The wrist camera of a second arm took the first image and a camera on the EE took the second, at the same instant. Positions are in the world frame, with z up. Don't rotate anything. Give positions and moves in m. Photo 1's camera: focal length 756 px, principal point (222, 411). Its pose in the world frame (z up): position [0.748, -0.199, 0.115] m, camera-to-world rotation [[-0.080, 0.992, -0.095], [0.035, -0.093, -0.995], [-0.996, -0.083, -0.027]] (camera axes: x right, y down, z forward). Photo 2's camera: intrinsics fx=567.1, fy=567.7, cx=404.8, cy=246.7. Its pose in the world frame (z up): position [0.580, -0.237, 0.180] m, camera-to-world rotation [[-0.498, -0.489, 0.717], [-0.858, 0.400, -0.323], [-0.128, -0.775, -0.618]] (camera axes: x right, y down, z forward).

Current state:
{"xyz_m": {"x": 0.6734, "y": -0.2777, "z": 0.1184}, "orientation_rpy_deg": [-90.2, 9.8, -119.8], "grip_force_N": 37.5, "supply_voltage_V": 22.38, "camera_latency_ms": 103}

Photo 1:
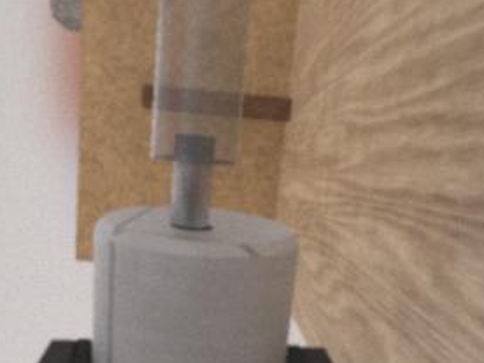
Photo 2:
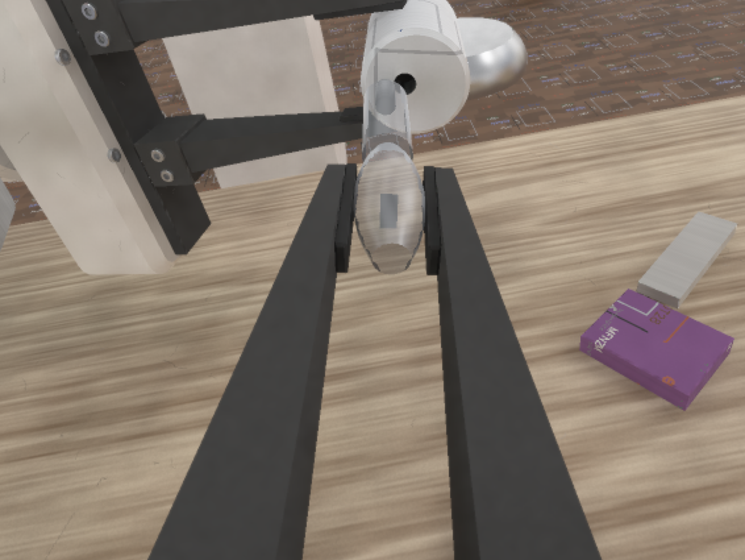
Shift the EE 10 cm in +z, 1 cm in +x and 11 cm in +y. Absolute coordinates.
{"x": 0.6834, "y": -0.1677, "z": 0.2184}
